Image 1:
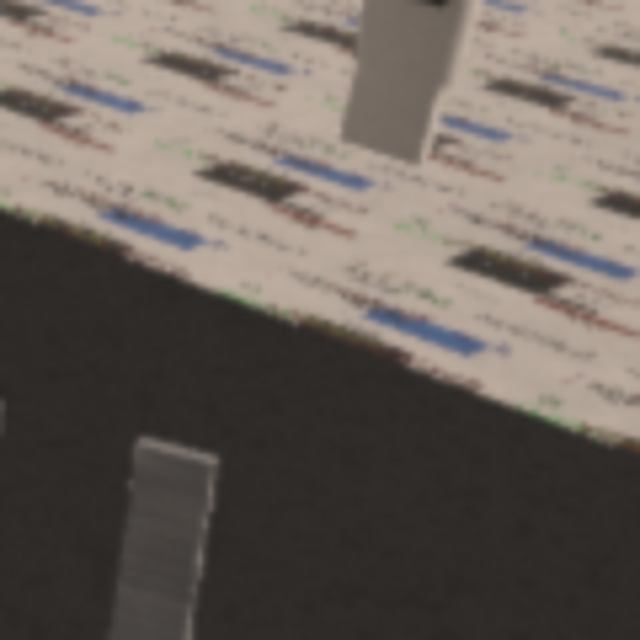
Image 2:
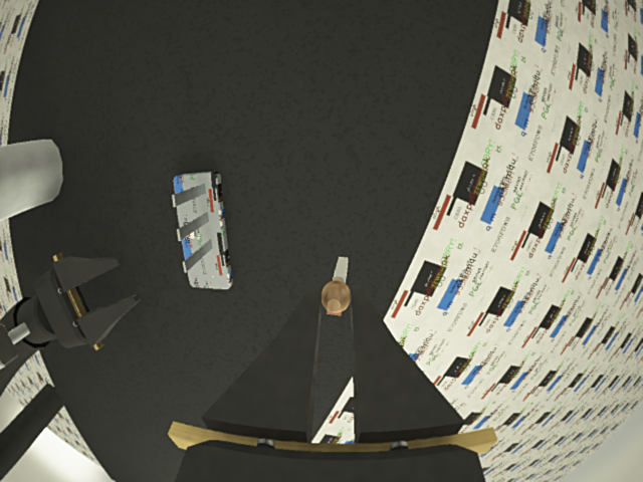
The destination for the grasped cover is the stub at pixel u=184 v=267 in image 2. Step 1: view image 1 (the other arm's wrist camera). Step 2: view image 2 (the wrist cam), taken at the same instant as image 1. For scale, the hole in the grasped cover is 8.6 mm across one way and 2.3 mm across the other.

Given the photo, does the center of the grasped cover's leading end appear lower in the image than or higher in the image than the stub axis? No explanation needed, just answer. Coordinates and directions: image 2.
higher

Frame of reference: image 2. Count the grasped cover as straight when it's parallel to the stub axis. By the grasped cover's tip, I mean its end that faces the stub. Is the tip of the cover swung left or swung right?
It's swung right.

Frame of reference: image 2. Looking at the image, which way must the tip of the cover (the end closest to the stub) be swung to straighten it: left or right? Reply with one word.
left

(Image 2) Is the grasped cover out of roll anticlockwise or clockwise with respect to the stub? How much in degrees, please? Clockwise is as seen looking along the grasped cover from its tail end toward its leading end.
clockwise, 4.0°

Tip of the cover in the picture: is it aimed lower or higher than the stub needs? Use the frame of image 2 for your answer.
higher

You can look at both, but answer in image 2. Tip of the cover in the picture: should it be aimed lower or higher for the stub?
lower

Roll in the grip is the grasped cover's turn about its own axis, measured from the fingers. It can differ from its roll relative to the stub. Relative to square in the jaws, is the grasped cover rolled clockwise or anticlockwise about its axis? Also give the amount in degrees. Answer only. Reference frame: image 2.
clockwise, 3.7°

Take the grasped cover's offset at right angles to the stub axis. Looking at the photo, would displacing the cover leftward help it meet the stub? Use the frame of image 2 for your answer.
Yes
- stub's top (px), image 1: x=177, y=450
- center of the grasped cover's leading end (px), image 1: x=384, y=145
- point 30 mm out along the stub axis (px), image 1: x=223, y=151
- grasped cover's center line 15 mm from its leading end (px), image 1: x=410, y=45
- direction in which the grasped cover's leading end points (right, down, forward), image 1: [-0.13, 0.81, 0.57]
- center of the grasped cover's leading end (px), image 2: x=342, y=266
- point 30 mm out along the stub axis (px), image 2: x=162, y=287
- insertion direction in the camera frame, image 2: [0.05, -0.33, 0.94]
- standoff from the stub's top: 2.3 mm
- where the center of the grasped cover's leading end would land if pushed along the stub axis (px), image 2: x=342, y=264
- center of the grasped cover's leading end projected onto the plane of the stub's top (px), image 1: x=381, y=161

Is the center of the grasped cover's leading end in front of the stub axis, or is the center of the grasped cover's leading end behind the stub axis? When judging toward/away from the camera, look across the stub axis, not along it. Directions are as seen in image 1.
behind
